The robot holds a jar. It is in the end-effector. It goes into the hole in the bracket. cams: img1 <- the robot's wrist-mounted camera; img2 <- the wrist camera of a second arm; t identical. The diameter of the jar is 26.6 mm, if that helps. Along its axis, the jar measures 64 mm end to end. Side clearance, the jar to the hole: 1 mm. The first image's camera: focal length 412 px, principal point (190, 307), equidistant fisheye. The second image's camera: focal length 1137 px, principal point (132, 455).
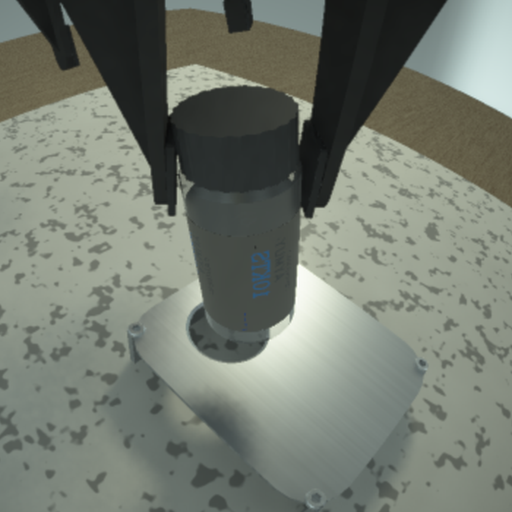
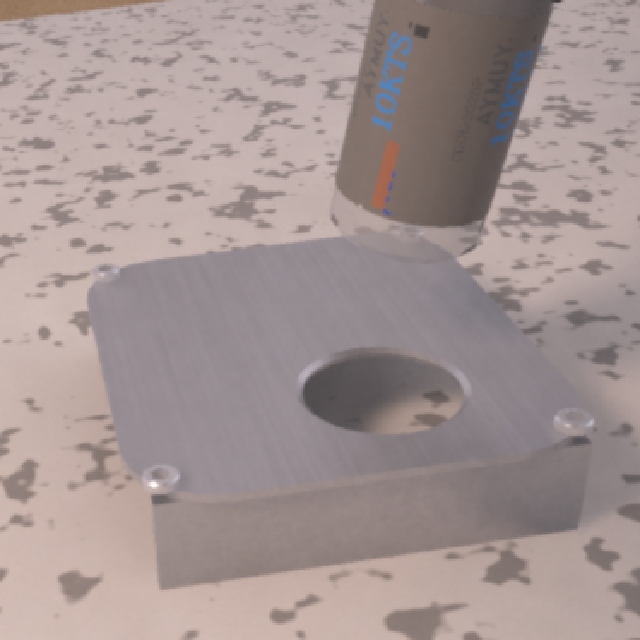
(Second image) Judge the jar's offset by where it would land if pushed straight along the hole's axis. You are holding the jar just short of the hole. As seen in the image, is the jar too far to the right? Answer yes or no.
Yes
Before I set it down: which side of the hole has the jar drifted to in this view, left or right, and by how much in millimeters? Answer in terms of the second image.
Right, 1.9 millimeters
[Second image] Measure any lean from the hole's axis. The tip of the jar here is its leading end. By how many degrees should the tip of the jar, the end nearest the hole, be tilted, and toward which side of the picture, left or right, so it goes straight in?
10.8° to the right
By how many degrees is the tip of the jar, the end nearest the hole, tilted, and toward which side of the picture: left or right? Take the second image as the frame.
10.8° to the left
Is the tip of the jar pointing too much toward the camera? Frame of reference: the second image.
No
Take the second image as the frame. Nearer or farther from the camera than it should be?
farther
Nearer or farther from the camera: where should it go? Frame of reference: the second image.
nearer
